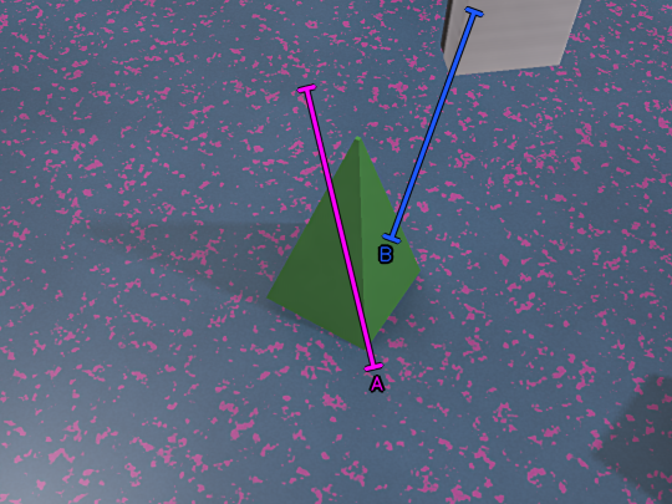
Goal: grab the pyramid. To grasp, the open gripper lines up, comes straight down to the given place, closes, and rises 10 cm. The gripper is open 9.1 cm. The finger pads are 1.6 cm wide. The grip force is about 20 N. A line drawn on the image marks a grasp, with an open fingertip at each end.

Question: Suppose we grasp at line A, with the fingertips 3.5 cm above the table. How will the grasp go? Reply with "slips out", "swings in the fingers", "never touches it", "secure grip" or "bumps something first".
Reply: secure grip
